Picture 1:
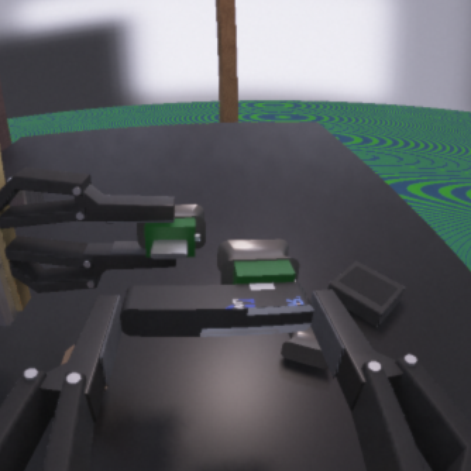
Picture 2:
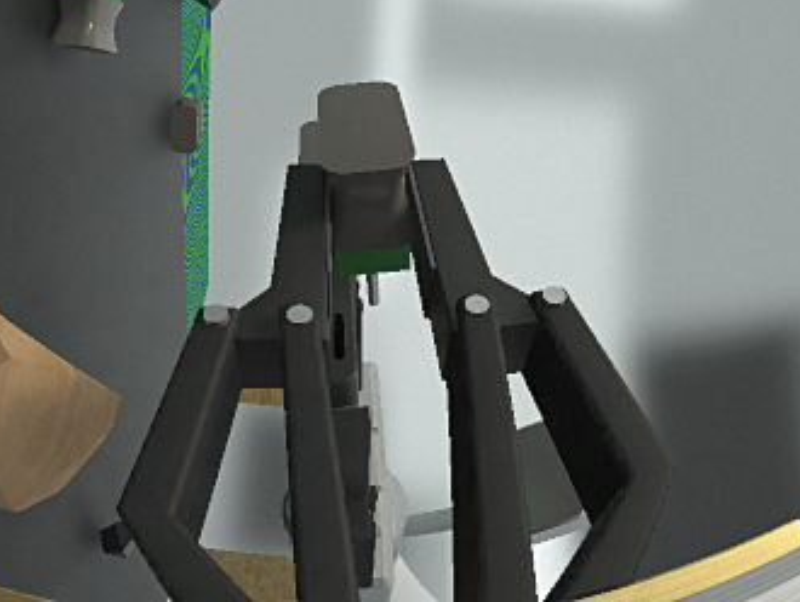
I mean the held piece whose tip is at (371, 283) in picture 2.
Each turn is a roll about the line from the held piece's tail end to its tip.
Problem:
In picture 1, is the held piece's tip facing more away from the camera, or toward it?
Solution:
toward
